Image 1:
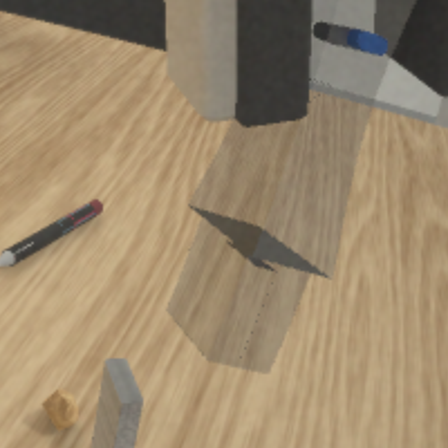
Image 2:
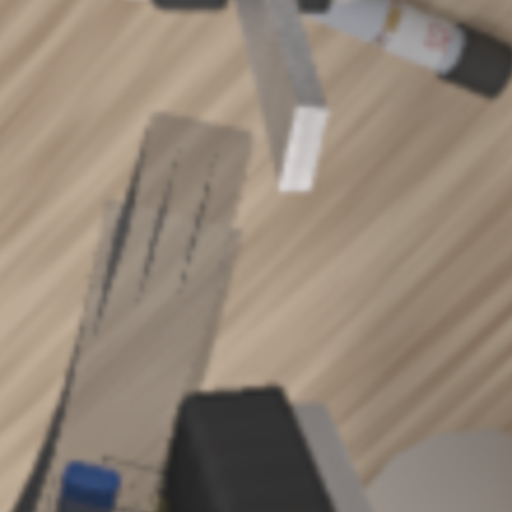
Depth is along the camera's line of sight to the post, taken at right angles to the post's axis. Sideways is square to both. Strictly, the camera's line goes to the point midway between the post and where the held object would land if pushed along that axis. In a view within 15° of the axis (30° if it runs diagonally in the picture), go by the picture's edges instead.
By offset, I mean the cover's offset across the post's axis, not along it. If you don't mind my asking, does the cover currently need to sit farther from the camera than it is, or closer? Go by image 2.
farther
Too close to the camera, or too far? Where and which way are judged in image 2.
Too close.
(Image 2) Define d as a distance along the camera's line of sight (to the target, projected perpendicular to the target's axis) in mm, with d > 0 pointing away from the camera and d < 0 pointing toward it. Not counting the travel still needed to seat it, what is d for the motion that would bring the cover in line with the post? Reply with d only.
4
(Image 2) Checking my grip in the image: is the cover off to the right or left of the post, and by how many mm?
Left, 9 mm
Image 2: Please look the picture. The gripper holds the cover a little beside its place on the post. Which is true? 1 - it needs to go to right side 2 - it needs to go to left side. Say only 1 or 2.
1
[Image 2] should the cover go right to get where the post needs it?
yes
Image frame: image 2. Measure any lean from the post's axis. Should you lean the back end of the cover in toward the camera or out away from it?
toward
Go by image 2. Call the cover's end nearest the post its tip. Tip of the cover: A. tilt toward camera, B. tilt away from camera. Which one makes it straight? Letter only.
B
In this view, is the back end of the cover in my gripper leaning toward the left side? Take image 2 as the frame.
Yes
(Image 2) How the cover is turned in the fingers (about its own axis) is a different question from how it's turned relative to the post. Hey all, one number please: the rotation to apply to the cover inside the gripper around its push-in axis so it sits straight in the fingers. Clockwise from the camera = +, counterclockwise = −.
3°
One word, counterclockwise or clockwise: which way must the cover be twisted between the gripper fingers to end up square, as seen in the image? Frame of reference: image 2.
clockwise
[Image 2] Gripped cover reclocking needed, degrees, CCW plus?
-3°
